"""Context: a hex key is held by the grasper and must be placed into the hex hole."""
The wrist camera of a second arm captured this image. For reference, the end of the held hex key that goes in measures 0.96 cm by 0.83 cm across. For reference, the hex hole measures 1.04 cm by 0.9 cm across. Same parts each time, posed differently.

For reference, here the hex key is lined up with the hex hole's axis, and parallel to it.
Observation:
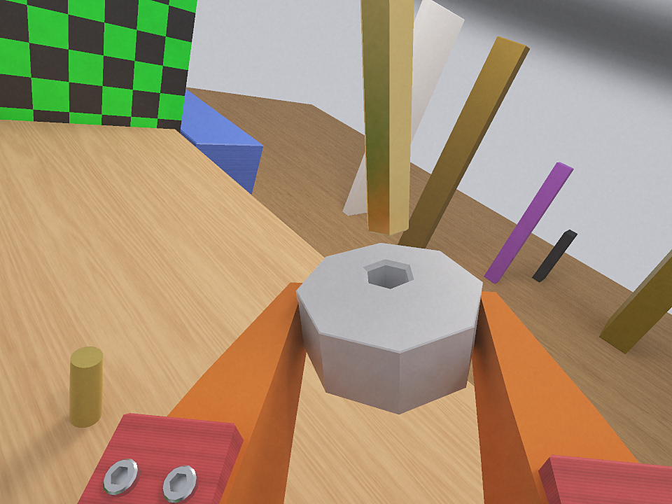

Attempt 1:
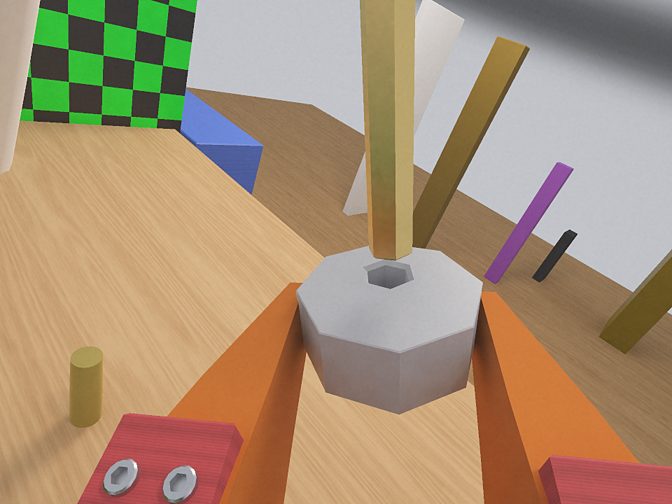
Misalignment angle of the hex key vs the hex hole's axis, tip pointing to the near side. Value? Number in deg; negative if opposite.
+5
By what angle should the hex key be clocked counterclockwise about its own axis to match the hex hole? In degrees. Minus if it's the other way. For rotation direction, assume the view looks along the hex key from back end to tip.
-8
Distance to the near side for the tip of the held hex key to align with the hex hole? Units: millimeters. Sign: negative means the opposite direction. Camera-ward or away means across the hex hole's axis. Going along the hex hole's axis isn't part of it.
-2.2
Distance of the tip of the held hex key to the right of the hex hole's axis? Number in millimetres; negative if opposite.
+0.6
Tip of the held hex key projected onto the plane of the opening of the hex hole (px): (390, 278)
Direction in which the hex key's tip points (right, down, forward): [0.07, 0.91, 0.41]

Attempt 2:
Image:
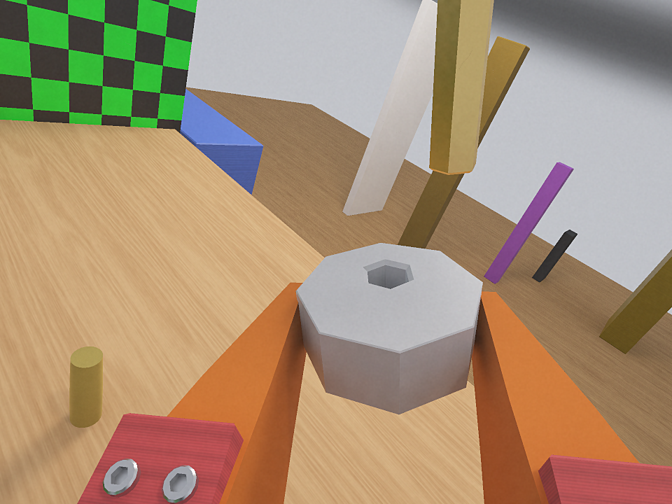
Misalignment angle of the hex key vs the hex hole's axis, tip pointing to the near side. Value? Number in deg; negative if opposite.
0
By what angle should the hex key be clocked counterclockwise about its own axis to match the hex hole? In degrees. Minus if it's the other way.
+24
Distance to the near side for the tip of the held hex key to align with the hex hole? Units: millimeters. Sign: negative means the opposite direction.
+3.6
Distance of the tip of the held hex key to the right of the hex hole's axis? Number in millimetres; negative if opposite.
+12.7
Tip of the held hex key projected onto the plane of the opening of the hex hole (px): (444, 267)
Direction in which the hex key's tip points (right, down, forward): [0.06, 0.87, 0.49]

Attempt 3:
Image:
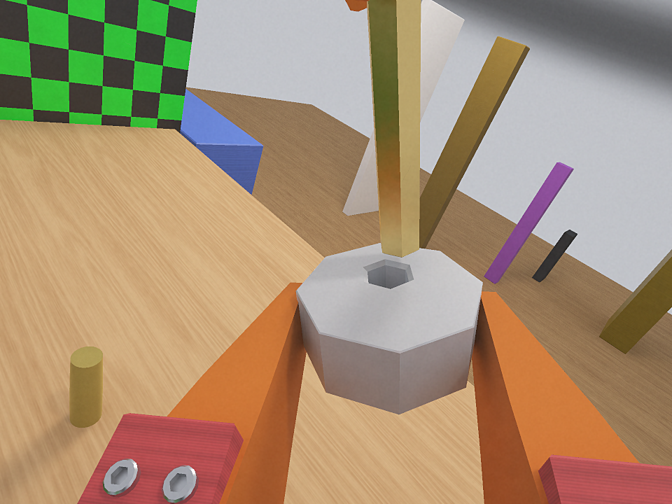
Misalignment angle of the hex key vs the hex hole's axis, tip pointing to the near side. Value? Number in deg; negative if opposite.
-5
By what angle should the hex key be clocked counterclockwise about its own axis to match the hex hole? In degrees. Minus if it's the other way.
0
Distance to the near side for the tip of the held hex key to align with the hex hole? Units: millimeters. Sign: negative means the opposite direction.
+4.5
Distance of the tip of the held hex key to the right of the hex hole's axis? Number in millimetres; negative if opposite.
+2.7
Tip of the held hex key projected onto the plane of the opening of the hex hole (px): (399, 263)
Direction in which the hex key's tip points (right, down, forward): [0.11, 0.82, 0.56]

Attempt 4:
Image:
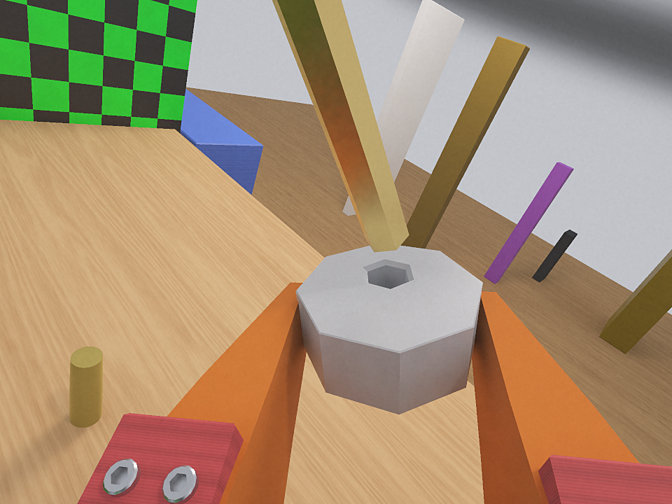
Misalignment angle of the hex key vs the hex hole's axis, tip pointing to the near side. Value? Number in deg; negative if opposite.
-16
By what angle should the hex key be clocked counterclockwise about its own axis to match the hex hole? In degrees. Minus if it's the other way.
-17
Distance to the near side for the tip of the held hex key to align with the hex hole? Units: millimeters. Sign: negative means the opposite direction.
+0.2
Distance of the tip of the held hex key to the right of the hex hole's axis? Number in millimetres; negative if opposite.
+0.1
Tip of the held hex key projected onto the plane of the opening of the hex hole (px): (388, 272)
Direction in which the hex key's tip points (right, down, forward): [0.32, 0.69, 0.65]

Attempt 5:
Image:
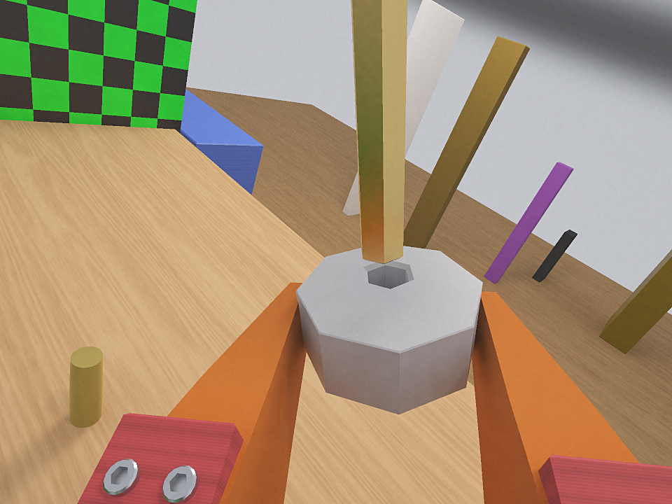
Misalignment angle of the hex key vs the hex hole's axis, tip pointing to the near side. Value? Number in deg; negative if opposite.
0
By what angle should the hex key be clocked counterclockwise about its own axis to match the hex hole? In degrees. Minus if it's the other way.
-1
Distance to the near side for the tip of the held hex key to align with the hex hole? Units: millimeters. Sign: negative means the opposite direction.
-3.9
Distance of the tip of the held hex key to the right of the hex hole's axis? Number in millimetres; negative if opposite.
-1.3
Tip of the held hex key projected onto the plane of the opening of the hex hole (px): (381, 282)
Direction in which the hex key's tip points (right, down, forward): [0.07, 0.87, 0.49]

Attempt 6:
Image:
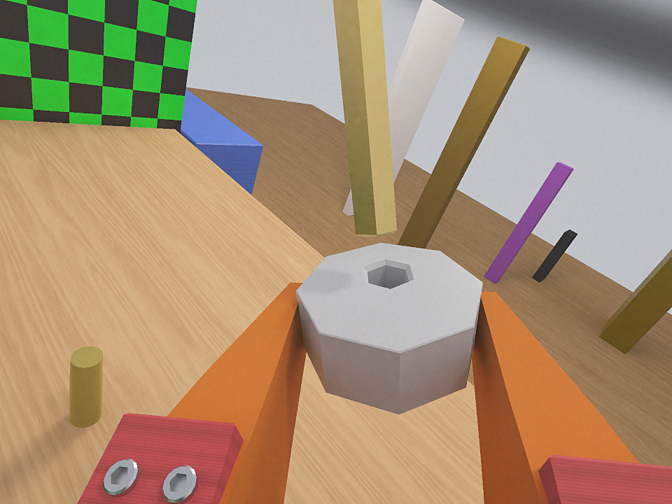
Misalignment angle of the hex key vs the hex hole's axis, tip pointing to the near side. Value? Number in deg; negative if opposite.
+14
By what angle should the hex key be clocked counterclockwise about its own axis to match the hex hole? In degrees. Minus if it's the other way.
0
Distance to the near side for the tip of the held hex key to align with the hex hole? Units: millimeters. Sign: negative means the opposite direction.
-3.1
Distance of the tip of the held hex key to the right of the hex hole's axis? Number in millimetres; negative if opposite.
-2.5
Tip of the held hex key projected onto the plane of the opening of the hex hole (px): (376, 280)
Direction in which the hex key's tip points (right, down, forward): [0.11, 0.96, 0.26]

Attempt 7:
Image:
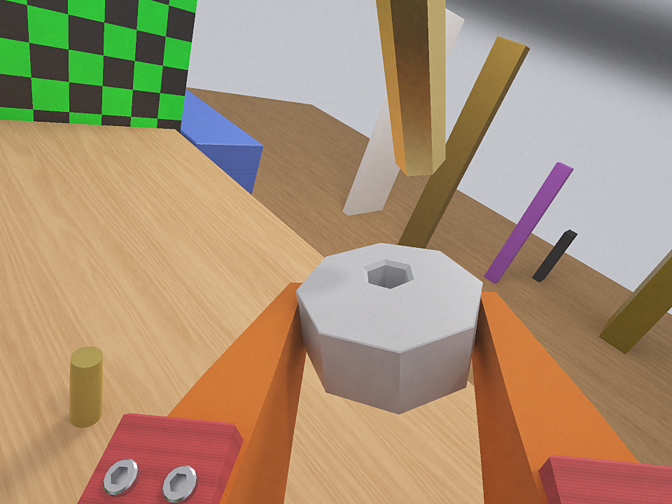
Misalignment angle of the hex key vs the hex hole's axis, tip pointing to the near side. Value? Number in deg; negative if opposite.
-22
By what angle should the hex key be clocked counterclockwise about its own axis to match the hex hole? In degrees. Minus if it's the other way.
-19
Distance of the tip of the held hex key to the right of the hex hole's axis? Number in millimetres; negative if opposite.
+6.4
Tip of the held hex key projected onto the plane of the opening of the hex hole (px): (416, 271)
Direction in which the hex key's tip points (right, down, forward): [0.21, 0.63, 0.75]
